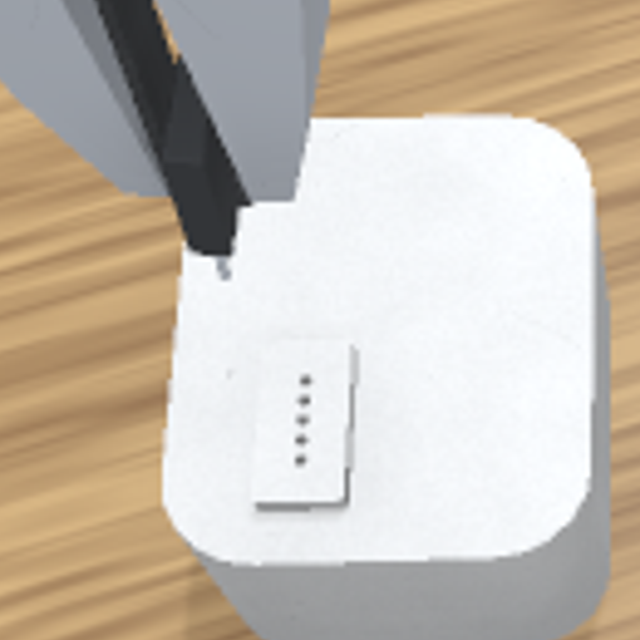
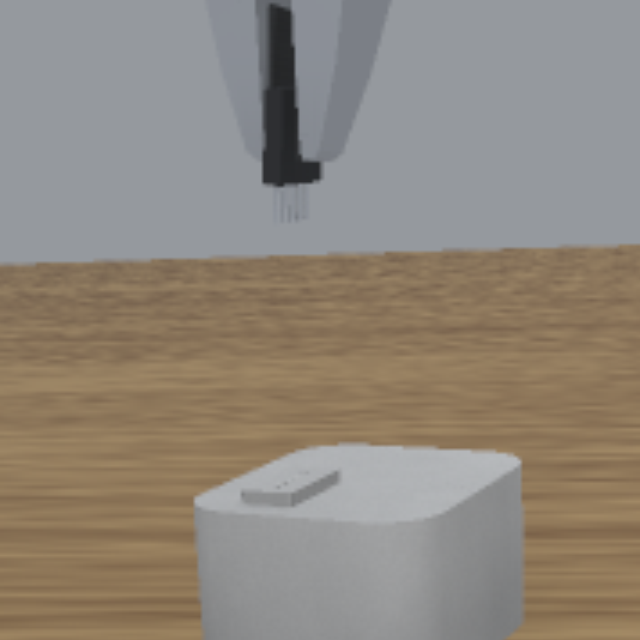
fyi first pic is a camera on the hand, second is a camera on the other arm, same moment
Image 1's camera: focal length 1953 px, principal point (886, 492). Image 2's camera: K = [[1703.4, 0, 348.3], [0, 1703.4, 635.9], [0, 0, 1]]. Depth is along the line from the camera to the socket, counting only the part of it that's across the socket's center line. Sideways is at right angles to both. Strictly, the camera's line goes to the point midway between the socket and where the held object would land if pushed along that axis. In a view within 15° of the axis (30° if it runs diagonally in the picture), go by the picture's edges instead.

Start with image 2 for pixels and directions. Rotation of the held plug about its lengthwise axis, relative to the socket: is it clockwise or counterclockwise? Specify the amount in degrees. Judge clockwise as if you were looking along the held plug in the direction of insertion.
Clockwise, 4.1°
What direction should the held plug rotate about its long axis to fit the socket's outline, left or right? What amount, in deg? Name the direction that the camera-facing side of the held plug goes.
Right, 4.1°
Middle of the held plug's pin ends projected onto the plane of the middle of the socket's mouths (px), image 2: (304, 482)
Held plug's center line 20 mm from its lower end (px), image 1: (198, 106)
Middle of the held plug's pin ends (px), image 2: (290, 222)
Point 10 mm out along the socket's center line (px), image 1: (283, 381)
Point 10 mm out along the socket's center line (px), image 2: (288, 425)
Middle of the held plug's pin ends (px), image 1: (234, 228)
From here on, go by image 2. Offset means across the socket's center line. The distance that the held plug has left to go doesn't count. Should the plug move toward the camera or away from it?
away
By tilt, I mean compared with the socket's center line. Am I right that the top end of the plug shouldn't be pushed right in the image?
Yes
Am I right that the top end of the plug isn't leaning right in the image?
No
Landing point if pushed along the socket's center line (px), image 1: (334, 435)
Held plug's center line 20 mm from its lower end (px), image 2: (294, 101)
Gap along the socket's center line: 46 mm
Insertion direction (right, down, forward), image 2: [0.04, 0.95, 0.31]
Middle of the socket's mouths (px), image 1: (302, 419)
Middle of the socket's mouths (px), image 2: (291, 479)
